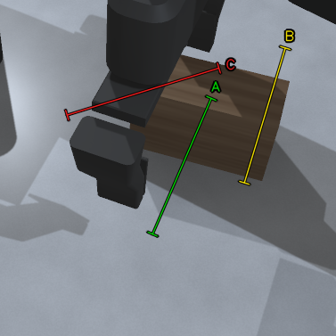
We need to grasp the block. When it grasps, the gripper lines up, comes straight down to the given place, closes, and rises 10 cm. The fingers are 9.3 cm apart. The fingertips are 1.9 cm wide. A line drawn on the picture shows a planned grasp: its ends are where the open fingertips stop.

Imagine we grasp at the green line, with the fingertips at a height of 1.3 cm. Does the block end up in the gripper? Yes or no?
Yes
